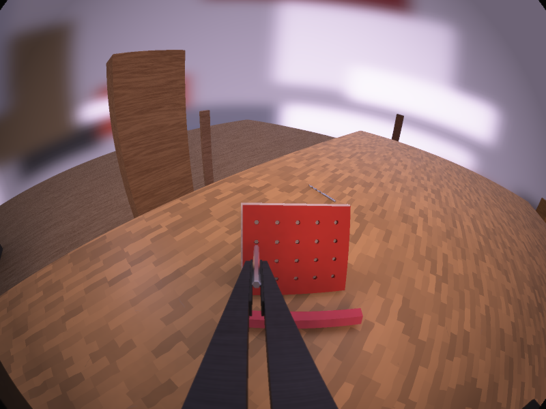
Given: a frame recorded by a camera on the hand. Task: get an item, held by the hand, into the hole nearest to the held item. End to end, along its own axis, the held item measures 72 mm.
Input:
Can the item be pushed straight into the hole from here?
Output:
Yes. It's lined up and straight, so push it straight in.
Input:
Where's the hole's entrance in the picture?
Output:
[256, 242]
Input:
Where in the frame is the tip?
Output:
[256, 246]
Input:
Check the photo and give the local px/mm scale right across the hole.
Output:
1.2
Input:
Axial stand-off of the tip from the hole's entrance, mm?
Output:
Hard to tell when looking along the axis: roughly 6 to 24 mm. A look from the side would help.
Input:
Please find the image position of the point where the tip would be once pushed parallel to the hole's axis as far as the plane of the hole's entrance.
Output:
[256, 242]
